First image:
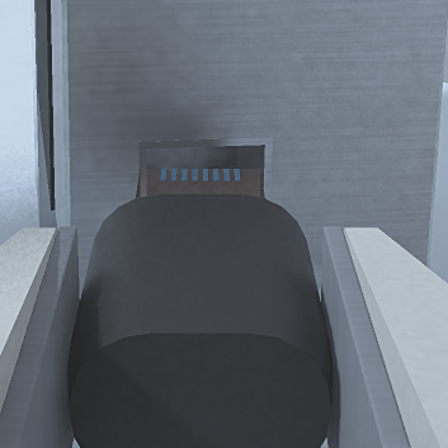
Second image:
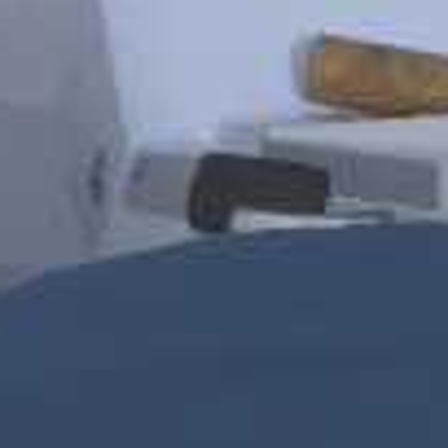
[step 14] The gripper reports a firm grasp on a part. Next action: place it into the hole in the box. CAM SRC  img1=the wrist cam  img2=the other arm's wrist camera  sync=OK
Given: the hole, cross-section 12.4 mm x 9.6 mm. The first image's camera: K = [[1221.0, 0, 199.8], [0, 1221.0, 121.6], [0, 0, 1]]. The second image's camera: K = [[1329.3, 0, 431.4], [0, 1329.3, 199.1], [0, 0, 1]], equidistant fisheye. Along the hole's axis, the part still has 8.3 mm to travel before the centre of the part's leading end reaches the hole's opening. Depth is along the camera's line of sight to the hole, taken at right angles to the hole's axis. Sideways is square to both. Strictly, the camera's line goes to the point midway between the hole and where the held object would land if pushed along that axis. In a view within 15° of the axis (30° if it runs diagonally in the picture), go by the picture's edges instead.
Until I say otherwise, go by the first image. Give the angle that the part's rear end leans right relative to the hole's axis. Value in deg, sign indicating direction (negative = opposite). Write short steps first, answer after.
Leading end at x=200, y=200
30 mm back along its center line: x=200, y=337
If it were straight, that would be at x=263, y=340
The difference has a component of 55.7 px left
At about 13.57 px/mm, that's 55.7 / 13.57 = 4.1 mm
Its rear end leans asin(4.1 / 30) = 8° that way, so its leading end points right
Answer: -8
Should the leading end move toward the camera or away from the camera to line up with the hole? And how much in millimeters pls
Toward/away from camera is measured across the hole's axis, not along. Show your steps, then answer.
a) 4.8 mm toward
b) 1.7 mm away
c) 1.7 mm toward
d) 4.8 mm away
The first image: leading end at x=200, y=200, hole at x=205, y=180
The second image: leading end at x=132, y=180, hole at x=97, y=175
Let g be the gap along the axis, d the offset away from the first image's camera, and s the offset to the right in the first image
s ≈ -1.3 mm
In the first image it looks 1.5 mm out along the axis: 0.37 g + 0.93 d + 0.01 s = 1.5
In the second image it looks 7.5 mm out along the axis: 0.97 g + 0.24 d + 0.08 s = 7.5
Solving: g = 8.2 mm, d = -1.7 mm
Answer: b
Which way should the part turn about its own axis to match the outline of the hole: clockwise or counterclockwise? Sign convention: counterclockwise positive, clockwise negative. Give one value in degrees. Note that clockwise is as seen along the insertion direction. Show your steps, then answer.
Across its leading end, its midline runs from x=140, y=200 to x=259, y=200
Matched to the hole, that would run from x=140, y=199 to x=259, y=200
So it's rolled about 1° counterclockwise
Answer: -1
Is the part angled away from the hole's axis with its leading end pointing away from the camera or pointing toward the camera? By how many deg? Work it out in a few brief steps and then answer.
Leading end at x=200, y=200
30 mm back along its center line: x=200, y=337
If it were straight, that would be at x=263, y=340
The difference has a component of 27.5 px toward the camera
At about 12.06 px/mm, that's 27.5 / 12.06 = 2.3 mm
Its rear end leans asin(2.3 / 30) = 4° that way, so its leading end points away from the camera
Answer: Away, 4°
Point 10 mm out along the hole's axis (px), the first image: x=222, y=214
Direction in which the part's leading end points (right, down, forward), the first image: [0.00, -0.27, 0.96]
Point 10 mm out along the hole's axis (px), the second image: x=142, y=177
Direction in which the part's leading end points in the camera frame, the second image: [-0.98, -0.14, 0.12]
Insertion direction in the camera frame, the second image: [-1.00, -0.03, 0.01]
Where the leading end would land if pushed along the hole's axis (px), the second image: x=94, y=179
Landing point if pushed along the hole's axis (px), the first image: x=187, y=172
